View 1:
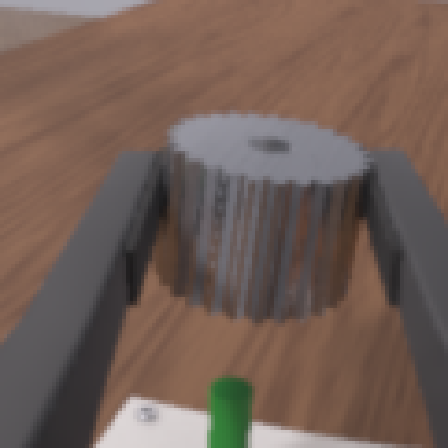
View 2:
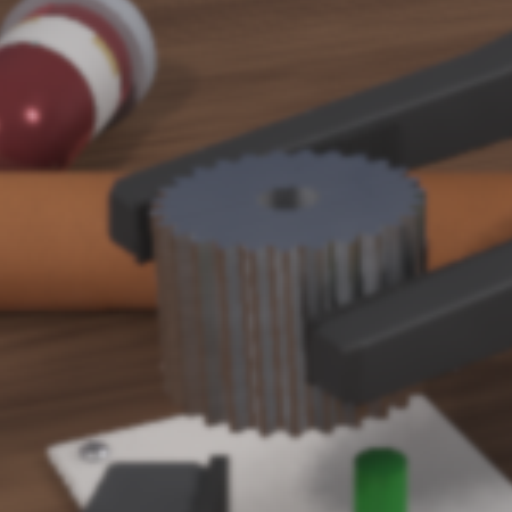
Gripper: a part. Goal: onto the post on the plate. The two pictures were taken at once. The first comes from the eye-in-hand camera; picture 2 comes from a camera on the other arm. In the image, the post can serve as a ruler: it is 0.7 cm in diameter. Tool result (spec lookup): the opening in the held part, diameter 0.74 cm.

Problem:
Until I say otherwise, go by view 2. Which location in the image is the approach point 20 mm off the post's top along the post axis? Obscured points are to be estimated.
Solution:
[382, 321]
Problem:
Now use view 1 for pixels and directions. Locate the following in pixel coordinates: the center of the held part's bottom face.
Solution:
[251, 274]
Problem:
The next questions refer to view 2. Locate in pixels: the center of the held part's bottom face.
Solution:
[298, 375]
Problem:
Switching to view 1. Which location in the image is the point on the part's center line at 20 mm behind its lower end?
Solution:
[267, 163]
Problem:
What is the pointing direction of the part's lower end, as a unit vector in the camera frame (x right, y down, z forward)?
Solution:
[-0.13, 0.97, 0.19]
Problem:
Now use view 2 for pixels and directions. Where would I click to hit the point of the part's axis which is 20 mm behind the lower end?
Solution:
[290, 222]
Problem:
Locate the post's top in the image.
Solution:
[380, 461]
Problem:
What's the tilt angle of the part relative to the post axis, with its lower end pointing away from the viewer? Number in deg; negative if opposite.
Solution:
-4
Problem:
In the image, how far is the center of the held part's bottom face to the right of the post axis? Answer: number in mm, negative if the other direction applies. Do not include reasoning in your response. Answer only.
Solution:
-10.2
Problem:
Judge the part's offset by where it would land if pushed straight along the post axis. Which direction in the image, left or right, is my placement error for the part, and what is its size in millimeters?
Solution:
Left, 10.2 mm
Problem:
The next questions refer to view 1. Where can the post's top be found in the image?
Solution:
[231, 388]
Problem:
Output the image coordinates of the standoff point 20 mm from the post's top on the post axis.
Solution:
[237, 282]
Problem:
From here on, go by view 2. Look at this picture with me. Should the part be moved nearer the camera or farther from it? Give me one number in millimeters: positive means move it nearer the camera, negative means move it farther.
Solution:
-5.6 mm
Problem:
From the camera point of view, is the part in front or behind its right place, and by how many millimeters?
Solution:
In front, 5.6 mm
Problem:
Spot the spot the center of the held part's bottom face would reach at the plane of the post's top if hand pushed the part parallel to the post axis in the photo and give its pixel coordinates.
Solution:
[298, 485]
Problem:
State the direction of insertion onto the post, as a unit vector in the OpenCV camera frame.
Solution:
[-0.02, 0.92, 0.40]
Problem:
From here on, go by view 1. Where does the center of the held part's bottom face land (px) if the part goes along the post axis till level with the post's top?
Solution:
[246, 351]
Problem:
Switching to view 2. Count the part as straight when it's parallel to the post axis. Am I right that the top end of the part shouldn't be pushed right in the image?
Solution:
No
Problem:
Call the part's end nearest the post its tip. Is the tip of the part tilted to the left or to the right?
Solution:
The tip is tilted to the right.
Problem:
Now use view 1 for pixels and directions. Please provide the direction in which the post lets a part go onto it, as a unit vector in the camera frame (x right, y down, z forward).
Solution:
[-0.05, 0.98, 0.19]
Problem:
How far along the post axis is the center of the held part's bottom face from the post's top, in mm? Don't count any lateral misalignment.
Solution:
15.6 mm
